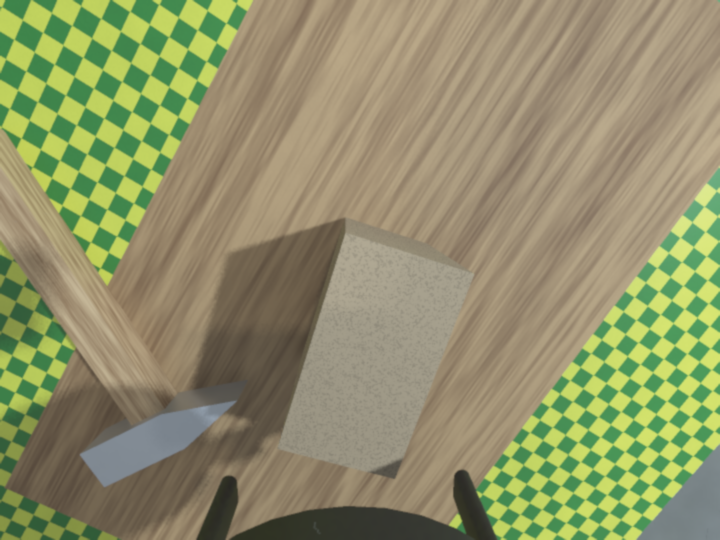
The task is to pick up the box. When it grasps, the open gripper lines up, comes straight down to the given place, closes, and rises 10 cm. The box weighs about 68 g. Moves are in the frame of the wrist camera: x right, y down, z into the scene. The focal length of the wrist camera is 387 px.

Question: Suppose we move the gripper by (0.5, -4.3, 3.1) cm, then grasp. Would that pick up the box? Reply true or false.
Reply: true
